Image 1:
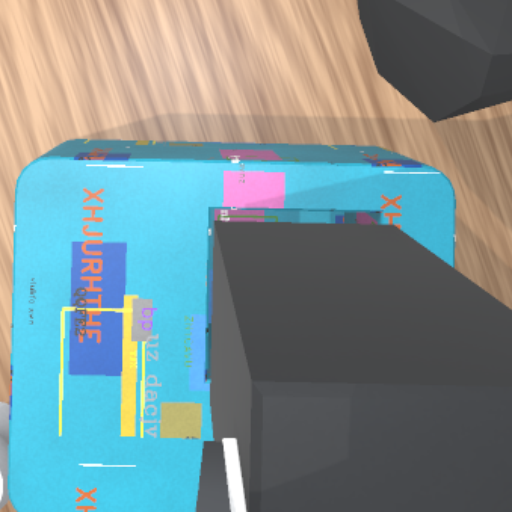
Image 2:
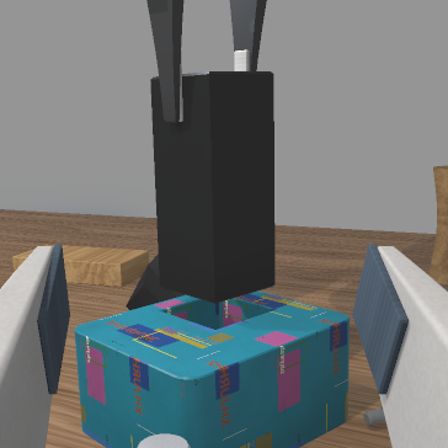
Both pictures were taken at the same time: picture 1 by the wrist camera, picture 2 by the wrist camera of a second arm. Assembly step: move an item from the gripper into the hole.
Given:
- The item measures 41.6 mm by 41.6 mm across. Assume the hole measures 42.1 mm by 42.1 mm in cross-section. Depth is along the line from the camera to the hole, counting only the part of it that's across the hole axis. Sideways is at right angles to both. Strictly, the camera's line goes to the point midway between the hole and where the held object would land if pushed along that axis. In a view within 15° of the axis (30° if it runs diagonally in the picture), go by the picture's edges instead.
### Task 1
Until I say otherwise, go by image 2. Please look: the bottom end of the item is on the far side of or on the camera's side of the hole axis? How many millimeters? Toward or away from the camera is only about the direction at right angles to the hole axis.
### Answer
Camera's side, 0.2 mm

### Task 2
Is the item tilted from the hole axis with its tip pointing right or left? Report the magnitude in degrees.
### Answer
0°

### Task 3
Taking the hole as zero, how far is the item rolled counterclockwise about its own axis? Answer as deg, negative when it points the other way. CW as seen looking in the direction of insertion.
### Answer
0
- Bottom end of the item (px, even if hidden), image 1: [301, 311]
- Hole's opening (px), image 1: [294, 296]
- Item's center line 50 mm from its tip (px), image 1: [341, 391]
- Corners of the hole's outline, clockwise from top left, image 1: [210, 209], [381, 213], [378, 384], [207, 380]
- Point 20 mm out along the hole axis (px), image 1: [306, 320]
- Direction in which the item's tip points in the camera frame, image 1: [-0.01, 0.01, 1.00]
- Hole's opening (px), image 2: [217, 309]
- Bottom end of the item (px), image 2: [216, 287]
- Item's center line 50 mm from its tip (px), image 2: [214, 190]
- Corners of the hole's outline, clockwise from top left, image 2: [160, 310], [218, 293], [275, 309], [215, 329]
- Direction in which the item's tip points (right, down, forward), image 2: [0.04, 0.98, 0.21]
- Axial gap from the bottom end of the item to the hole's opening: 12.0 mm
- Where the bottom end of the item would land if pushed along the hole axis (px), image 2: [217, 309]
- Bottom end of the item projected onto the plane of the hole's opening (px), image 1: [294, 297]

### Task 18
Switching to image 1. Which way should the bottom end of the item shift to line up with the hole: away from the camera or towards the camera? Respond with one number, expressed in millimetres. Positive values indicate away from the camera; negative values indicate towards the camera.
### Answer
-0.2
